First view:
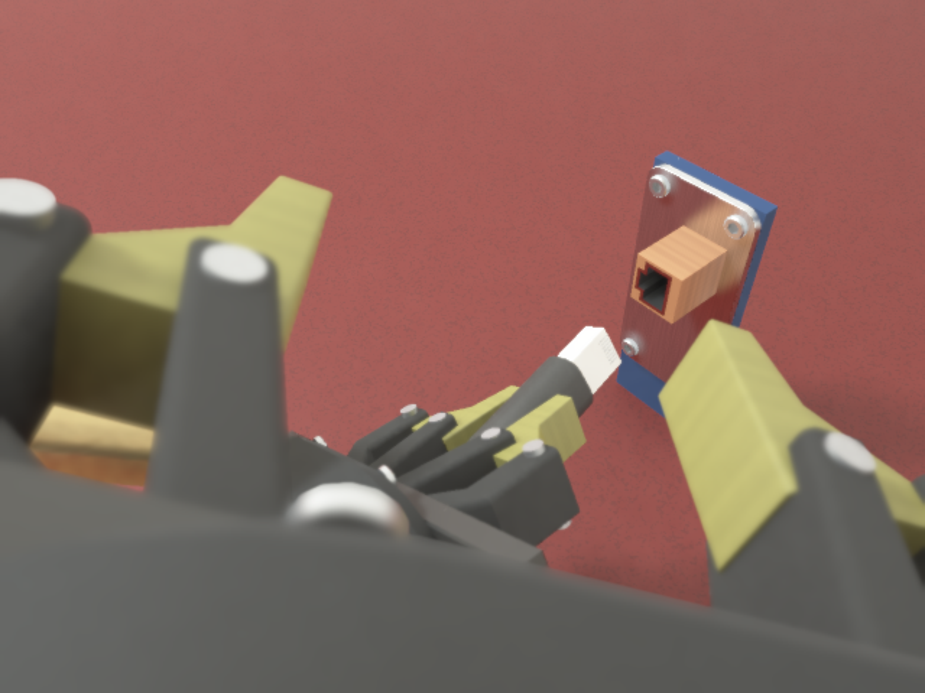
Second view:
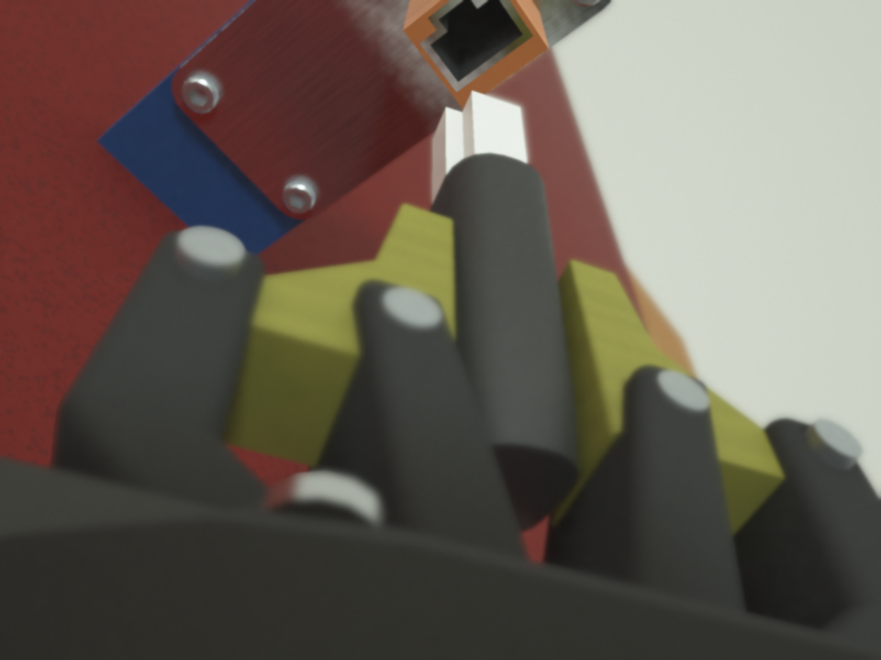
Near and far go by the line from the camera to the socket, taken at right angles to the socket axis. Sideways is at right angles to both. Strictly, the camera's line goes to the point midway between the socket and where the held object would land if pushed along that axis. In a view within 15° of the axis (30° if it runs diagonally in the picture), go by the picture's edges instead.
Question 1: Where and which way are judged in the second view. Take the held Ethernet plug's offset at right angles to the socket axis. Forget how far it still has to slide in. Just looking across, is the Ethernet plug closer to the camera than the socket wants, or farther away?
farther away
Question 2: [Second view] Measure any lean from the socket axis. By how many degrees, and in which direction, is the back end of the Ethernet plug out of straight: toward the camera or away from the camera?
11°, away from the camera
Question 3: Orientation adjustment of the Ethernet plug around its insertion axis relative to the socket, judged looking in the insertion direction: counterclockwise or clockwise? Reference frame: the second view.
clockwise
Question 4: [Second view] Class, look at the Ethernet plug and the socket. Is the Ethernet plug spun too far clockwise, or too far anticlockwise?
anticlockwise
